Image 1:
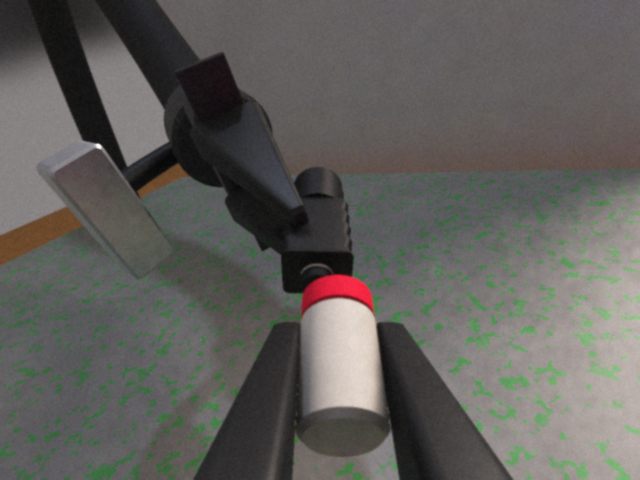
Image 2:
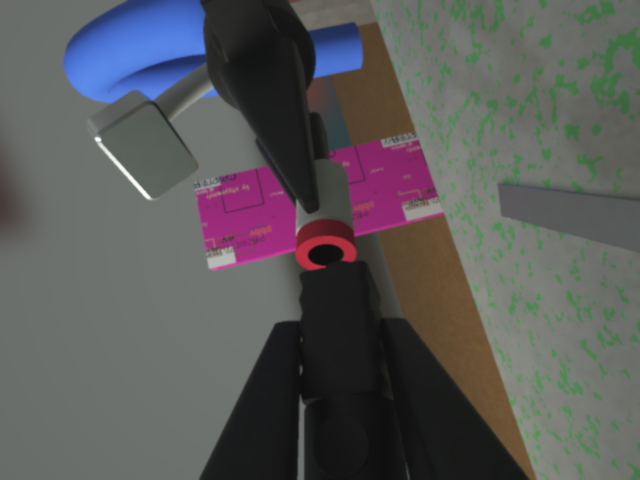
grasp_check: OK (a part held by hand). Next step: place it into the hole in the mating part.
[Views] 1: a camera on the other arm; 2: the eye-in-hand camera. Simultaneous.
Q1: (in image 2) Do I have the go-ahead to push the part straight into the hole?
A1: Not yet. Move the part 4 mm left and 7 mm to the far side. Then push it straight in.
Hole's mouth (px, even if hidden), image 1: (336, 300)
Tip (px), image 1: (316, 286)
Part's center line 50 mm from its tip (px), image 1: (317, 200)
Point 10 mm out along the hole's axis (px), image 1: (335, 275)
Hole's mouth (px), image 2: (326, 255)
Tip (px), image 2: (340, 270)
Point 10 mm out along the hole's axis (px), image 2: (327, 281)
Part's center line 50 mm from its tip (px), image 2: (355, 468)
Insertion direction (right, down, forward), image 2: [-0.02, -0.76, 0.65]
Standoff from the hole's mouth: 11 mm
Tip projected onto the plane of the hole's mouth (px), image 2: (338, 241)
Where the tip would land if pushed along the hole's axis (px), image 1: (316, 314)
